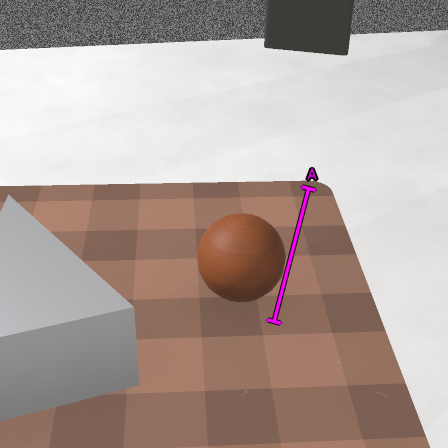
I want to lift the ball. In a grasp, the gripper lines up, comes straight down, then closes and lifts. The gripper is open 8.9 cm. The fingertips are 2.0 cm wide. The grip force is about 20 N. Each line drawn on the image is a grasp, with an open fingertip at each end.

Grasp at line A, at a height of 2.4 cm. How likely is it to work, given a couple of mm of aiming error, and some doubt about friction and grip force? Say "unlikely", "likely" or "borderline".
unlikely

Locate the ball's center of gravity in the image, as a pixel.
(241, 257)
